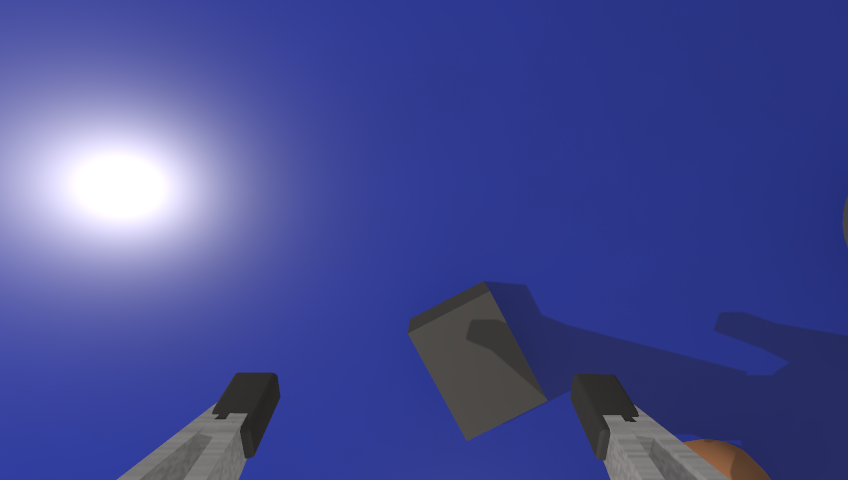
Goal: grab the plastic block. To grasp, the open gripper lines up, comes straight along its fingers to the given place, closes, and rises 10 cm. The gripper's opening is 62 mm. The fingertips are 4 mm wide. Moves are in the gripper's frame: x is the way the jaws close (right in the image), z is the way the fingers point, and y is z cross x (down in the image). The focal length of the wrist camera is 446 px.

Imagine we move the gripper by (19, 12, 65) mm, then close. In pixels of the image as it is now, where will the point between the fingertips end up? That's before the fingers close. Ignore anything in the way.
(479, 293)

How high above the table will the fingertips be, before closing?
12 mm

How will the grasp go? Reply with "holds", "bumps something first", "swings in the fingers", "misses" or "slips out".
slips out
